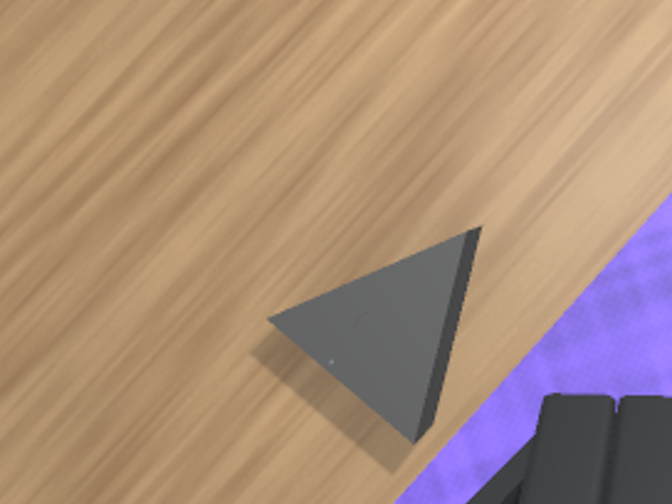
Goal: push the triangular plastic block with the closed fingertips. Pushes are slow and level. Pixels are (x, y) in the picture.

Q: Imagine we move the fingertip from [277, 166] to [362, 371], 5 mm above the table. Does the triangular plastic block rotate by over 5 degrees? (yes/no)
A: yes
